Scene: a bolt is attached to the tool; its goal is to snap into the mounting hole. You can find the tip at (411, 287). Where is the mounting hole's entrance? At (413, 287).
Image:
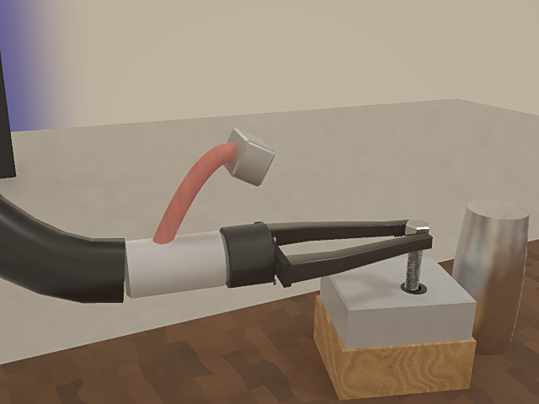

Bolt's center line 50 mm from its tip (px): (417, 233)
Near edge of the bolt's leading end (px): (411, 290)
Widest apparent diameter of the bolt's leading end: 14 px
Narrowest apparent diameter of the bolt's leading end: 6 px
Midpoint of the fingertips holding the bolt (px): (419, 233)
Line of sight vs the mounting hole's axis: 64°
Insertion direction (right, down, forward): [-0.02, 0.94, 0.33]
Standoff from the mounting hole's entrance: 0.1 mm
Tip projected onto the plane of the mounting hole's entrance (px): (411, 287)
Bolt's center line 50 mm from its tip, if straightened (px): (417, 233)
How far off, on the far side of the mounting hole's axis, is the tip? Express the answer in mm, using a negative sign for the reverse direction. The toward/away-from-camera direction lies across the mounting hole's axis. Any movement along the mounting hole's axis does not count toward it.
-1.2
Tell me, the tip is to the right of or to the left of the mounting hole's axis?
Left
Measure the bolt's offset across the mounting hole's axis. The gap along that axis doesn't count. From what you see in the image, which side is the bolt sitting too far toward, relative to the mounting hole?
The left
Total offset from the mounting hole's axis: 2.2 mm
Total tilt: 0°
